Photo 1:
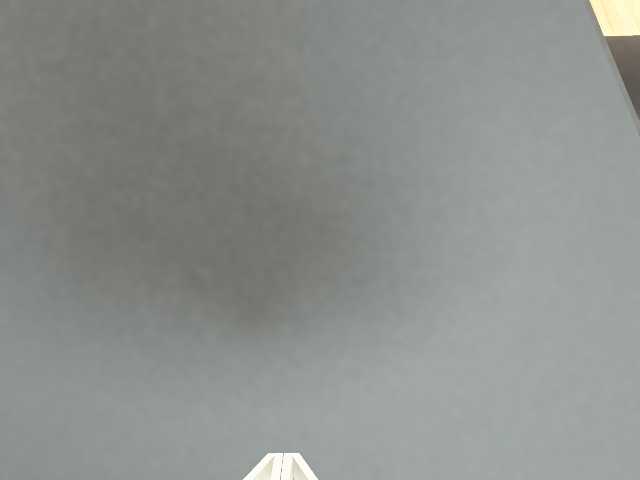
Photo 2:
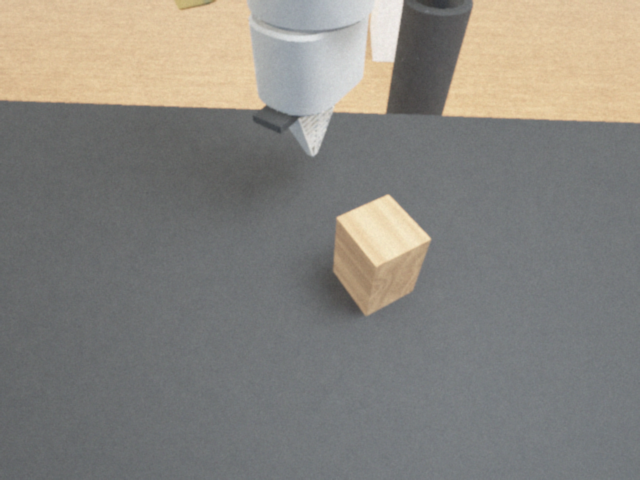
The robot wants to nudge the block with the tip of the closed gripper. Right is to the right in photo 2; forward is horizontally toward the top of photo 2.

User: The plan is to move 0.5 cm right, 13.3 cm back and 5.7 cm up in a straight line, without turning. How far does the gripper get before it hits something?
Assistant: All the way
